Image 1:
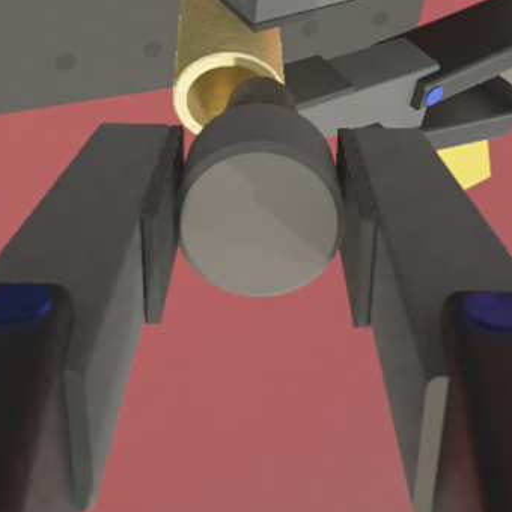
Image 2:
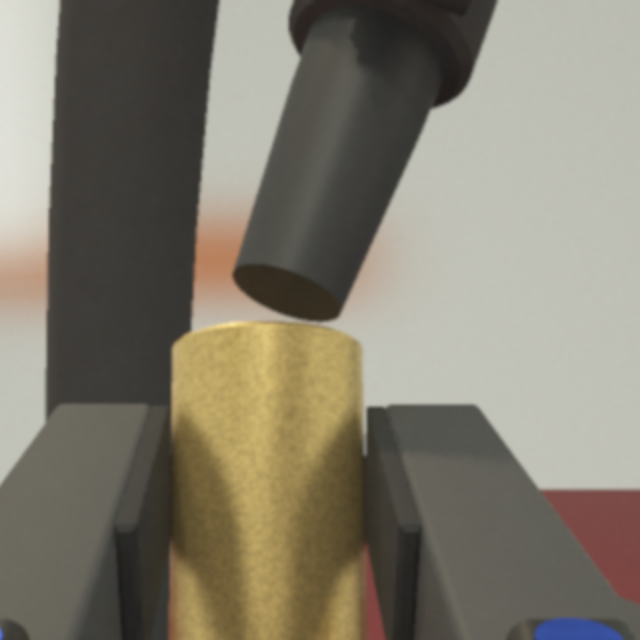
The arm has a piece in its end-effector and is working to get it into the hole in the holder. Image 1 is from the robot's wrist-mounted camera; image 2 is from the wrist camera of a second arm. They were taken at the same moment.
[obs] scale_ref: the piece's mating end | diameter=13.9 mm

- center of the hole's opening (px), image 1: [229, 101]
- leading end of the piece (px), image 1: [261, 109]
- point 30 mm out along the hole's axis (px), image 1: [230, 233]
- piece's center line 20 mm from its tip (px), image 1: [260, 153]
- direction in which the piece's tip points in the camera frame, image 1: [0.00, -0.37, 0.93]
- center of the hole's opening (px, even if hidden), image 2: [268, 347]
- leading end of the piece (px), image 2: [286, 294]
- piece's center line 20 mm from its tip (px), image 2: [353, 116]
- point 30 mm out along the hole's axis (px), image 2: [268, 66]
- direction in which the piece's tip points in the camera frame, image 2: [-0.34, 0.92, -0.21]
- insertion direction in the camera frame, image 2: [0.00, 0.99, -0.14]
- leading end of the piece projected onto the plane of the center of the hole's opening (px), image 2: [286, 333]
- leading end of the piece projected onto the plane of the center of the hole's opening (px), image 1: [260, 94]
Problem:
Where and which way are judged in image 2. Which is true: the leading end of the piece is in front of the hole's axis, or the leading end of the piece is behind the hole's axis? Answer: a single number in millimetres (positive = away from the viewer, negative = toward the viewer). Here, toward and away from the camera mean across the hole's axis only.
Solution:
-5.0
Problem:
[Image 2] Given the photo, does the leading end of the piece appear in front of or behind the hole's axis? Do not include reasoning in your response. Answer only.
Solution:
in front
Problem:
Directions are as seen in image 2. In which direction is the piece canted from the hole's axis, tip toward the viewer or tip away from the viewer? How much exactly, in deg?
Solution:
toward, 4.8°
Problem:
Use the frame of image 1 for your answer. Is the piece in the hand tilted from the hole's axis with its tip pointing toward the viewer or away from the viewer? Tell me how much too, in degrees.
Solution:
away, 20.0°
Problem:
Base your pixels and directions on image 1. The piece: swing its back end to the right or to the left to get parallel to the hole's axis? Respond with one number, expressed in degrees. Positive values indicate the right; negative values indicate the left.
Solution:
2.0
